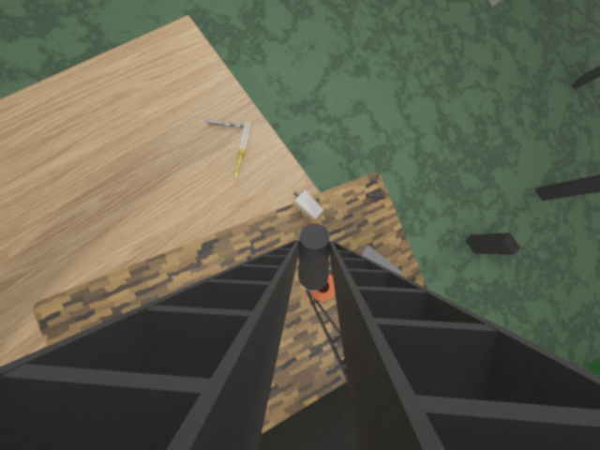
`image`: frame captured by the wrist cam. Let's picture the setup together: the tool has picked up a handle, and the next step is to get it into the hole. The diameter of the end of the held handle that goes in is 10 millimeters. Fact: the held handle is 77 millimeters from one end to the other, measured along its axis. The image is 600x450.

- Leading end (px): (313,285)
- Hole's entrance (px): (322,286)
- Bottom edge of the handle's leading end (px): (313,291)
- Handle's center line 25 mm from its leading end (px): (313,274)
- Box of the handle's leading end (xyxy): [306, 279, 319, 291]
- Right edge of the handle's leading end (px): (319,285)
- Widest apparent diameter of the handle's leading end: 13 px
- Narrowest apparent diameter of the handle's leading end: 12 px
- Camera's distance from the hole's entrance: 18.0 cm
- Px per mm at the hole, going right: 1.3
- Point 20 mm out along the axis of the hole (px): (322,286)
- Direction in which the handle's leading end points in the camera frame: [0.04, 0.54, 0.84]
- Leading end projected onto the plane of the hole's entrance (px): (313,285)
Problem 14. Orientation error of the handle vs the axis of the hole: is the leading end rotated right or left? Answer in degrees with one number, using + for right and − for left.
-4
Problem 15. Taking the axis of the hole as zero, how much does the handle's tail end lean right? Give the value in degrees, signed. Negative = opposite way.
4
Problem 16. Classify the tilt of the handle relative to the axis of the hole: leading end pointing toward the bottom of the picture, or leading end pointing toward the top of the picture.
Down
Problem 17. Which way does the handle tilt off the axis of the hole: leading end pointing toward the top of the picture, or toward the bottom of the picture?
Down
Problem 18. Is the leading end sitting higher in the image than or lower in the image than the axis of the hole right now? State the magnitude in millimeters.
0.6 mm higher
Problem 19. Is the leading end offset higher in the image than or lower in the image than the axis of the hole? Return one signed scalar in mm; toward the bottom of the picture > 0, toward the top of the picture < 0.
-0.6
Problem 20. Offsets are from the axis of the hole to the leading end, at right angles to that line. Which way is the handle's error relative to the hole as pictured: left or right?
Left
